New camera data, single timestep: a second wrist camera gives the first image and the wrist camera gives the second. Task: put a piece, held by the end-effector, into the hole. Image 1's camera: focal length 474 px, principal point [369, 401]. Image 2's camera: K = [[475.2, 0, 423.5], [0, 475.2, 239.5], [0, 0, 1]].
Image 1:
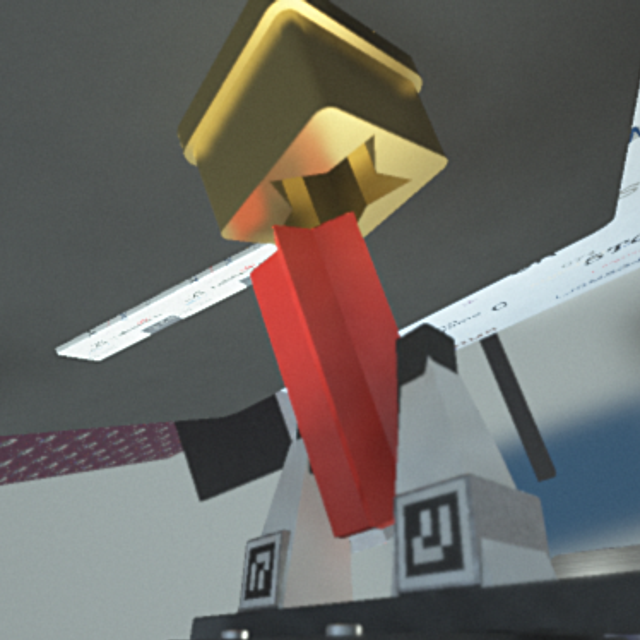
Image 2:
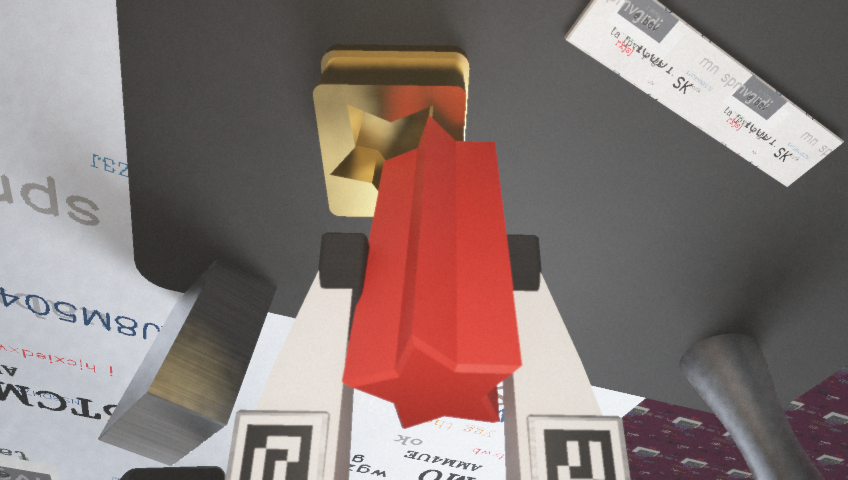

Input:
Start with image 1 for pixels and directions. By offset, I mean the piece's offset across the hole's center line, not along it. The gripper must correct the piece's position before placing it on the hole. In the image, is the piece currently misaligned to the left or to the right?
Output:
To the left
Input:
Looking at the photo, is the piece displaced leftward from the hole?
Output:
Yes
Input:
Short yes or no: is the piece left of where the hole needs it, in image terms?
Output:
Yes
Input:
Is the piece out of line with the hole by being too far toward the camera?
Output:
No
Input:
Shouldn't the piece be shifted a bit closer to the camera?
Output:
Yes
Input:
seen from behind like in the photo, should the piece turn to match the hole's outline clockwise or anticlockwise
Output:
anticlockwise
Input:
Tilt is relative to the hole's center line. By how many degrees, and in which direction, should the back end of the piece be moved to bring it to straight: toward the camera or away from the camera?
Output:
4°, away from the camera
